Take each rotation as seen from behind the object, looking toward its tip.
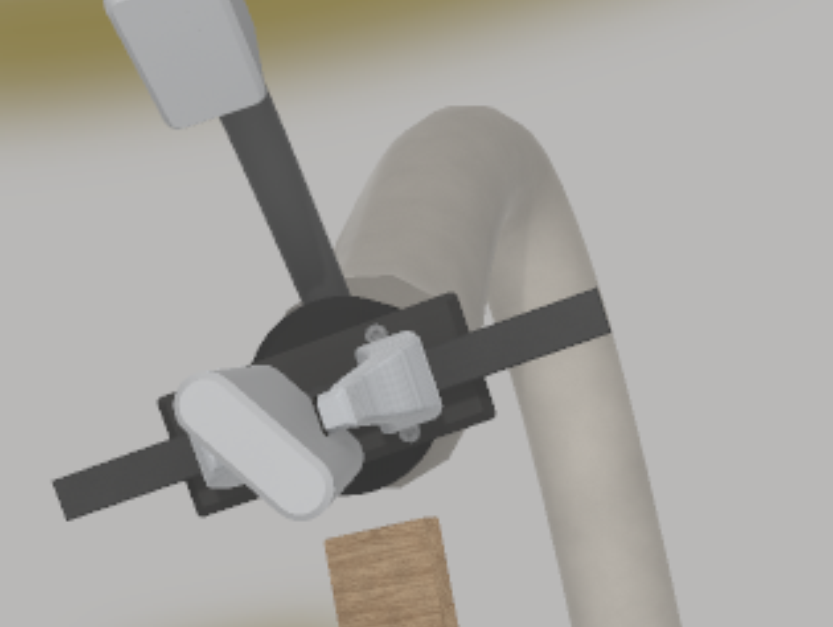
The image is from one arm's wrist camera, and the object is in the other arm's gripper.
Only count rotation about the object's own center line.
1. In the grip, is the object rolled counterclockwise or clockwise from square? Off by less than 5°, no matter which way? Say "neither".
Clockwise

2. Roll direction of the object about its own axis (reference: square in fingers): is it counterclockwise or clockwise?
Clockwise
